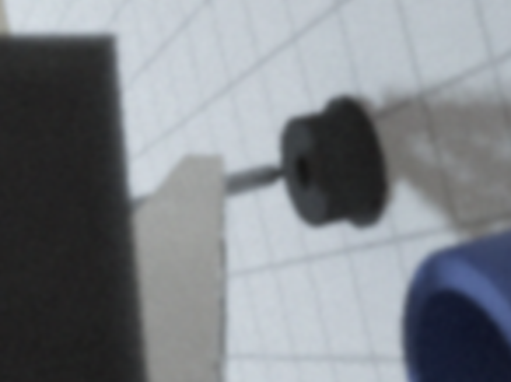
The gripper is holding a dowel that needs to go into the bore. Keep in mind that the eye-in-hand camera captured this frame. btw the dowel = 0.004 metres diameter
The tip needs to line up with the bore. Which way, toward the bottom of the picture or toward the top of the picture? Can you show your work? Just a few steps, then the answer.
Tip at [282, 171], bore at [301, 173]
Gap along the axis ≈ 2.8 mm
Pushed straight in, it lands at [297, 168]
Its miss has a component of 5.3 px toward the top of the picture
Scale that way ≈ 5.91 px/mm
Offset = 5.3 / 5.91 = 0.9 mm
Answer: Down
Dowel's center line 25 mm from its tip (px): [142, 207]
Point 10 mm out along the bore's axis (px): [247, 184]
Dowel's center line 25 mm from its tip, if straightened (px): [139, 202]
